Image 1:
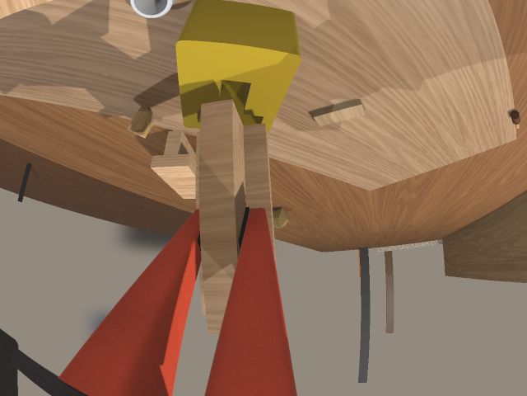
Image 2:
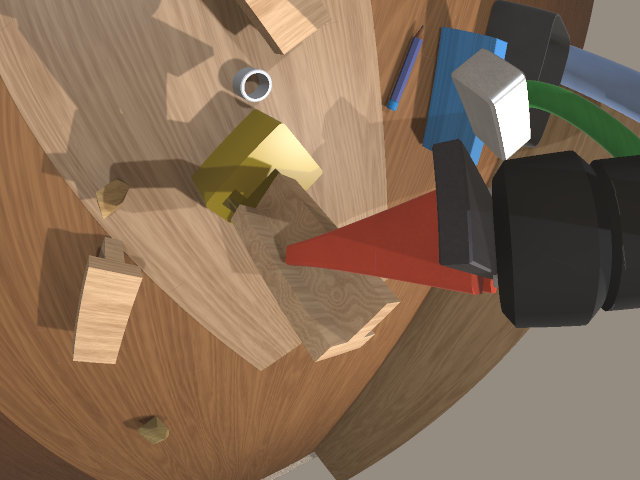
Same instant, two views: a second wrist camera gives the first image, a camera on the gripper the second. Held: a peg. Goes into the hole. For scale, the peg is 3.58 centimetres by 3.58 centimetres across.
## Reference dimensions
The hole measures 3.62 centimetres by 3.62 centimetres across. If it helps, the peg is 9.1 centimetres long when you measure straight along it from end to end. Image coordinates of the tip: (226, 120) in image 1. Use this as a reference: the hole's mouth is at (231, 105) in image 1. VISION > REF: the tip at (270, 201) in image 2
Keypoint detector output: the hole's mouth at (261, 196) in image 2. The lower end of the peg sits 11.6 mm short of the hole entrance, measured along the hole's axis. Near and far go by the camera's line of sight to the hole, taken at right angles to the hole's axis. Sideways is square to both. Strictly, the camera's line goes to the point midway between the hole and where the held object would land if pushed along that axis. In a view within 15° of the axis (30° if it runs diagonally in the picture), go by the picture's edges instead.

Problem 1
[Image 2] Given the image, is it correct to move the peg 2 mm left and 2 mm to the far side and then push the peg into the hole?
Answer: Not yet. Swing the peg's rear end 6 deg right and 6 deg to the near side, pivoting on its tip. Roll it 18 deg clockwise, as seen from its rear end. Then make that move, and push it straight in.
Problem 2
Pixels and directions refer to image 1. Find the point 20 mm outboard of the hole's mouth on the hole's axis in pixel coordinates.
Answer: (228, 138)
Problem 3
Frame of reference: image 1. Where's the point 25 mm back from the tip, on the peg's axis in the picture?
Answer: (227, 170)
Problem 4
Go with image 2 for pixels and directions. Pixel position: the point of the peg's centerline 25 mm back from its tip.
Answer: (290, 229)
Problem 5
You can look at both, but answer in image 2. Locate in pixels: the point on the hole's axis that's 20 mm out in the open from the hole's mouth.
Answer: (276, 212)
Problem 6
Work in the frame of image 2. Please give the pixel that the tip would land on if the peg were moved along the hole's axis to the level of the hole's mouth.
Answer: (262, 192)
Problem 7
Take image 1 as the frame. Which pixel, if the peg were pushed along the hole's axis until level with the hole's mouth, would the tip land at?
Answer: (228, 102)
